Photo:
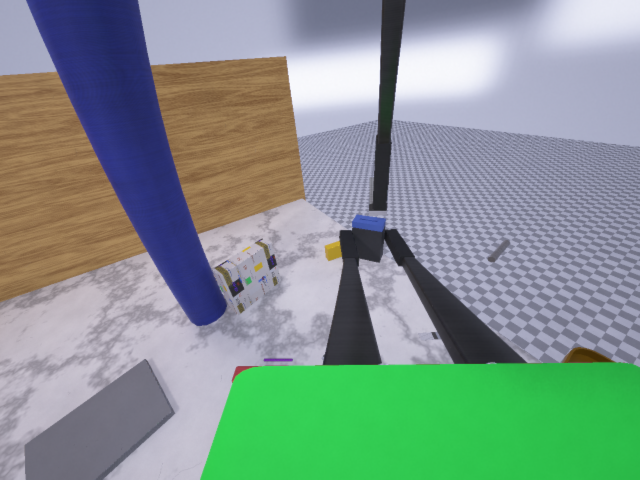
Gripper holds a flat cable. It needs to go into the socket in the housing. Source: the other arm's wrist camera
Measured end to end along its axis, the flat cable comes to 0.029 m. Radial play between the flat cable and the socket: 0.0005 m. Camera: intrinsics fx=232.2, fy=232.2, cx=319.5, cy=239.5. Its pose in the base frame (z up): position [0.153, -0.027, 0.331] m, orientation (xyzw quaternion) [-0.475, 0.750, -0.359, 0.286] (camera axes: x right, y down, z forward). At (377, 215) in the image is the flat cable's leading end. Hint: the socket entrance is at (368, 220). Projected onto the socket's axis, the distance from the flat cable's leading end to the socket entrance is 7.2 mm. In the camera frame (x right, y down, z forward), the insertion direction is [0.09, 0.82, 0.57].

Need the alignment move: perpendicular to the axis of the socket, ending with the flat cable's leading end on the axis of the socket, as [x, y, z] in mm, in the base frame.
[8.2, 1.8, 0.0]
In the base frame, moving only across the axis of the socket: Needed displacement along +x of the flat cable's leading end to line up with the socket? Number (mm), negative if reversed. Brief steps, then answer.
Move right ≈ -6.2 mm, along [-0.57, -0.82, 0.00]
Move farther from the camera ≈ 5.7 mm, along [0.82, -0.57, -0.01]
x: -6.2 × -0.57 + 5.7 × 0.82 = 8.2 mm
Answer: +8.2
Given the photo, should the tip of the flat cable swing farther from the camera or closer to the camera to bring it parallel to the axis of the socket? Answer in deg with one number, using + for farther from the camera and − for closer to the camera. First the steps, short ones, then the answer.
If it were straight, the flat cable would be seen about 61° from end-on
It's seen about 55° from end-on
Its back end leans 61 - 55 = 6° closer to the camera, so its tip points farther from the camera
Answer: -6
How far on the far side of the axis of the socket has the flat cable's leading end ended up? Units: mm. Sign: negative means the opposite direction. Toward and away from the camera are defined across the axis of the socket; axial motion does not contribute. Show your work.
Tip at (377, 215), socket at (368, 220)
Gap along the axis ≈ 7.2 mm
Pushed straight in, it lands at (377, 224)
Its miss has a component of 4.0 px closer to the camera
Scale that way ≈ 0.7 px/mm
Offset = 4.0 / 0.7 = 5.7 mm
Answer: -5.7
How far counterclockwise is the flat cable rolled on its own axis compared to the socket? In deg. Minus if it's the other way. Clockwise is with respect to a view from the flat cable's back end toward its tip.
+16
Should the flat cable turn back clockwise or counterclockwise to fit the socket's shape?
clockwise
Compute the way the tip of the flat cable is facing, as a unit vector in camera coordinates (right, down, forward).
[0.13, 0.75, 0.64]
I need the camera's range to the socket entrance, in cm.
17.8 cm
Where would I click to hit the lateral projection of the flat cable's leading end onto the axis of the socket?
(369, 211)
